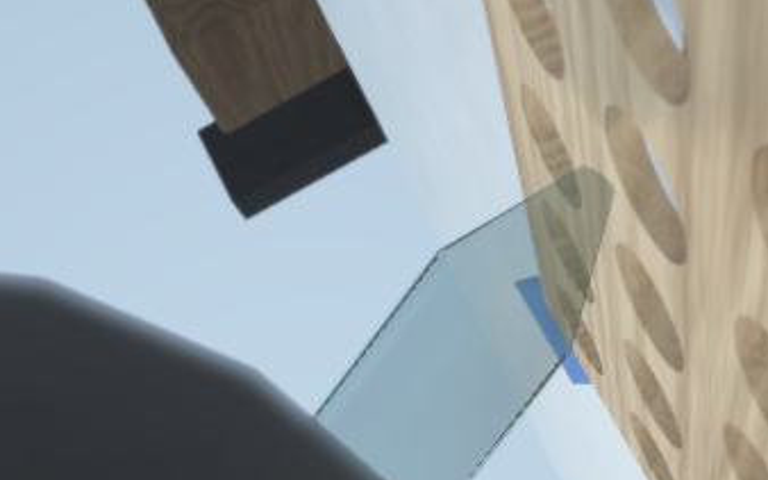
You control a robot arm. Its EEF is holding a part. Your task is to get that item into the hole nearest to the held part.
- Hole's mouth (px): (644, 186)
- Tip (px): (597, 179)
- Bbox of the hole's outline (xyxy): [604, 104, 686, 265]
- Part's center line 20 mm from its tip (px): (500, 307)
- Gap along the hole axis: 5.1 mm
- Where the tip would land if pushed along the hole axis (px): (634, 159)
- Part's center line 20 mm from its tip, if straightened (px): (455, 255)

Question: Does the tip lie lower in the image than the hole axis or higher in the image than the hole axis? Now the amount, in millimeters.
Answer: 3.5 mm higher

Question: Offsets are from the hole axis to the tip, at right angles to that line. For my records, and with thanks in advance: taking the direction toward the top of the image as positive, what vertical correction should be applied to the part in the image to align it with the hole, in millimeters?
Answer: -3.5 mm

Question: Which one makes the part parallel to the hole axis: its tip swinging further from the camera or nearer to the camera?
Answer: Nearer

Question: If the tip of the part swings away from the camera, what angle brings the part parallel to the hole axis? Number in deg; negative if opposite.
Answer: -7
